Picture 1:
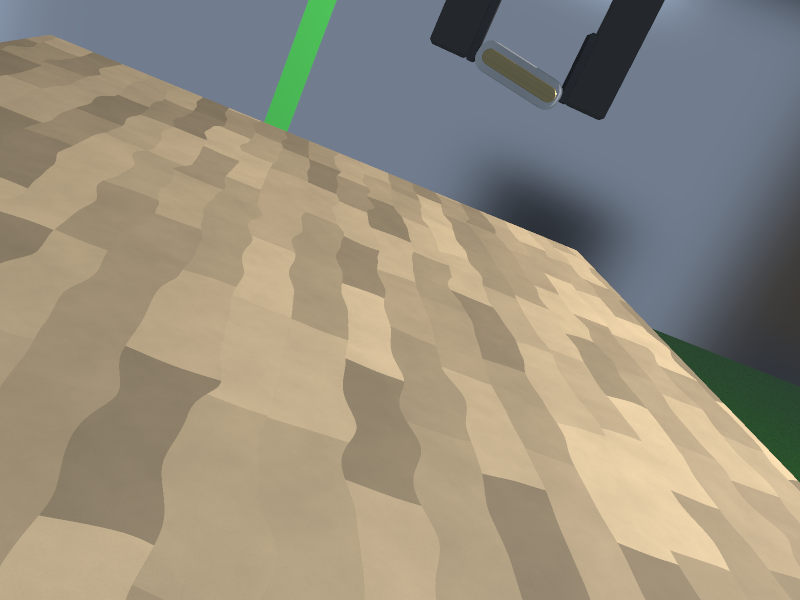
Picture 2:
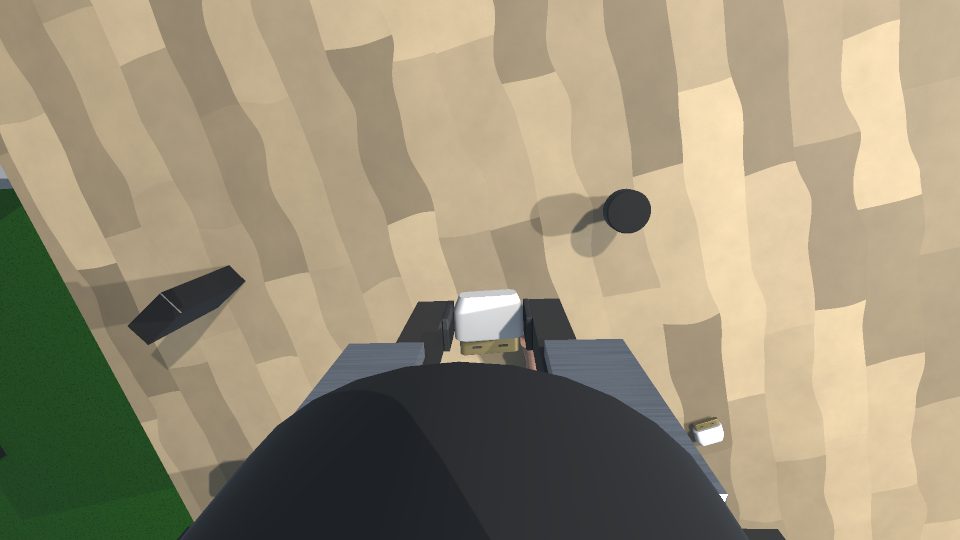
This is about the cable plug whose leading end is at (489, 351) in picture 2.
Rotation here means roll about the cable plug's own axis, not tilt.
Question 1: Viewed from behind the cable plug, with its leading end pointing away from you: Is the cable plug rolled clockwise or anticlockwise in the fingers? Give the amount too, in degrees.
anticlockwise, 8°
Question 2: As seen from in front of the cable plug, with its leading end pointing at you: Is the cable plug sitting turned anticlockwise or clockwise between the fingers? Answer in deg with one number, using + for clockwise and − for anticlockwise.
8
